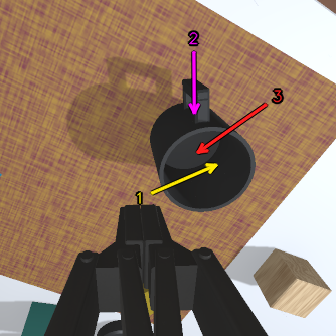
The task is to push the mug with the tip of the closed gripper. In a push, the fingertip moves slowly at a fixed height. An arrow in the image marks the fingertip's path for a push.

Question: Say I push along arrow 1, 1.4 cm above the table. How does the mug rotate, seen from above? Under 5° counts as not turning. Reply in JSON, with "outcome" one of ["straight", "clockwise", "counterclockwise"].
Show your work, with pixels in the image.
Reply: The push goes from [152, 193] to [215, 165].
In the image, it goes mostly right.
The center of mass is at [193, 144]. Projected to the push's height, it's at [188, 137].
The push's line passes below the center of mass.
Pushing right, below the center of mass, turns it counterclockwise.
Answer: {"outcome": "counterclockwise"}
